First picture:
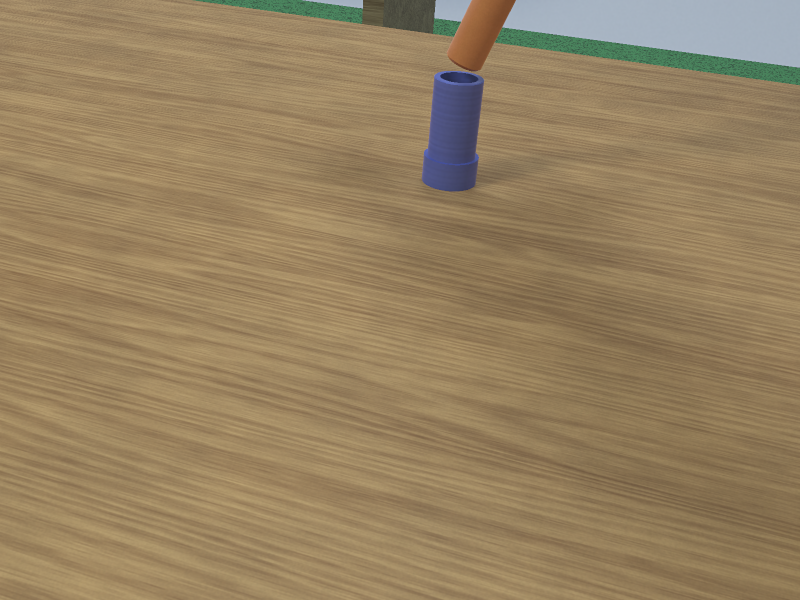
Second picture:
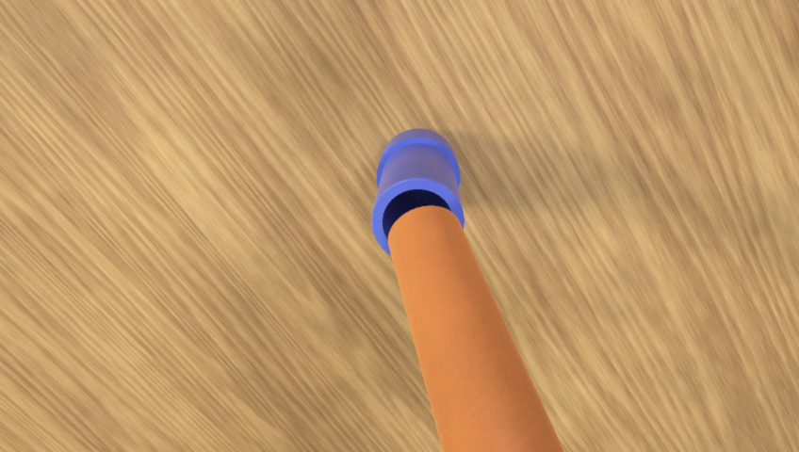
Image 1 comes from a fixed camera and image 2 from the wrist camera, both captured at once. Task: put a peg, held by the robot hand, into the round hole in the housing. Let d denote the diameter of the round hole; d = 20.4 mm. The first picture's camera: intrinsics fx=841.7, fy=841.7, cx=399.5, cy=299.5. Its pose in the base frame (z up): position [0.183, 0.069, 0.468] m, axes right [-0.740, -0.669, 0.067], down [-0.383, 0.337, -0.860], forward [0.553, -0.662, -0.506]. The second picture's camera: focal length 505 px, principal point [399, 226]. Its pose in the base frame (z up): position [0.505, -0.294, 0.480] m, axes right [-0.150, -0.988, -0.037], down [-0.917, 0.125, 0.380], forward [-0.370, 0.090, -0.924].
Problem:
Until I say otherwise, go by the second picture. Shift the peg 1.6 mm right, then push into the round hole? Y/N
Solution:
No. That move goes the wrong way. Tilt the peg's rear end 12° left and 16° closer to the camera, pivoting on its tip. Shift the peg 1.6 mm left. Then slide it straight in.
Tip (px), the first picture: [462, 63]
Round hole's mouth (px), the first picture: [459, 77]
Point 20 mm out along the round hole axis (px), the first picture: [463, 39]
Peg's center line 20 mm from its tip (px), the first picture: [479, 28]
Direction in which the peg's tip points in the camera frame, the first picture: [-0.40, 0.75, 0.52]
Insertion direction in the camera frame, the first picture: [-0.07, 0.86, 0.51]
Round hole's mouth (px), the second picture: [417, 223]
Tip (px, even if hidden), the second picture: [423, 232]
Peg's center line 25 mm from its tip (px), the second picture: [447, 298]
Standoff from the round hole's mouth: 7.4 mm
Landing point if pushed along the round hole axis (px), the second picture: [423, 222]
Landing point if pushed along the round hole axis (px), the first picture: [461, 77]
